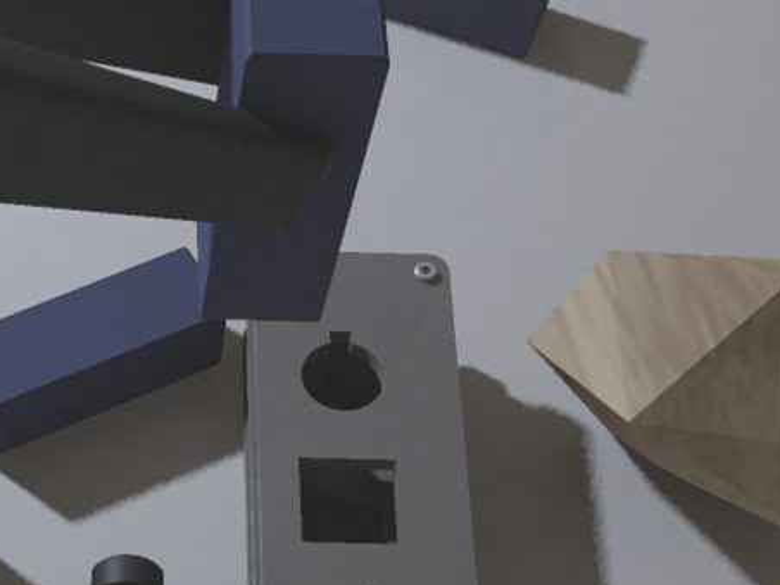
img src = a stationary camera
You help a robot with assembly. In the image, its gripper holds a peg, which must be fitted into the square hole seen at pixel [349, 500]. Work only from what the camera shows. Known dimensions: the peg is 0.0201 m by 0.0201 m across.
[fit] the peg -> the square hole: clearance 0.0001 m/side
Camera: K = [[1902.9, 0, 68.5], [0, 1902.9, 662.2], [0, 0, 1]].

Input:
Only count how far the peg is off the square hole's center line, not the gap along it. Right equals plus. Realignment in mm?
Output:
25.6 mm
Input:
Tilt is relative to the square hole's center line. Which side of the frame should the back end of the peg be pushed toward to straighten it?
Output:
Left
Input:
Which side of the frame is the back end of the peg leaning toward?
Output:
Right
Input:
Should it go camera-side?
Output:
No.
